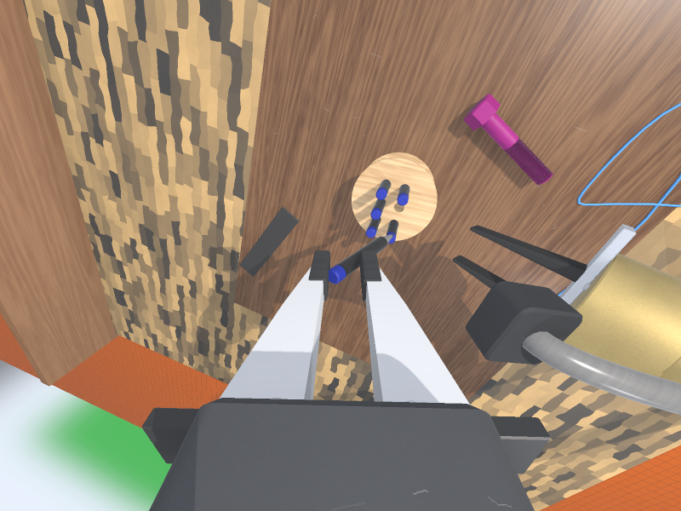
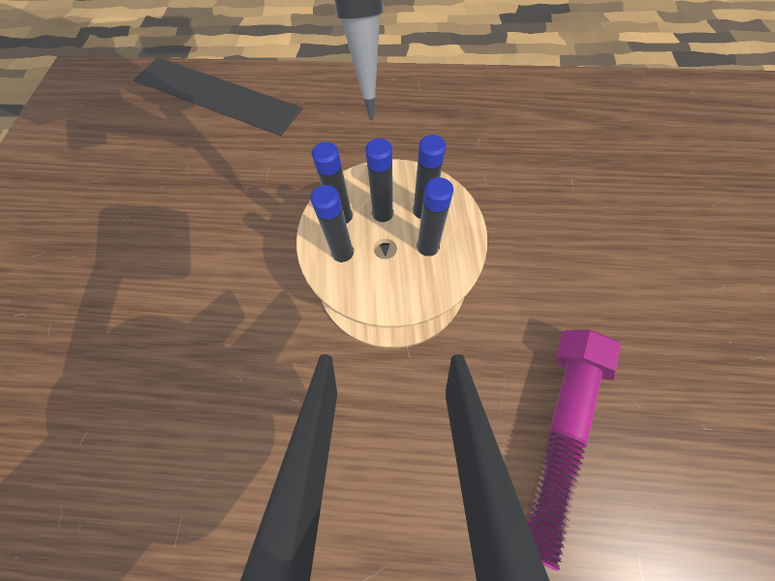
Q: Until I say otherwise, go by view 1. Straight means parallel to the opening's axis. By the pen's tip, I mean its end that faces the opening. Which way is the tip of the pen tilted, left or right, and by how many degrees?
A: Right, 20.6 degrees
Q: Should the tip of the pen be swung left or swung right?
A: It should be swung left.
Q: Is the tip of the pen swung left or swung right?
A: It's swung right.
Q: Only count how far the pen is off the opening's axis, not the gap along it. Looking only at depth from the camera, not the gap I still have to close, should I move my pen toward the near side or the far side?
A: Toward the near side.
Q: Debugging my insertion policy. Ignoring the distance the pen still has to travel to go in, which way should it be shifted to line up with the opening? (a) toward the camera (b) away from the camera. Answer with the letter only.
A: a
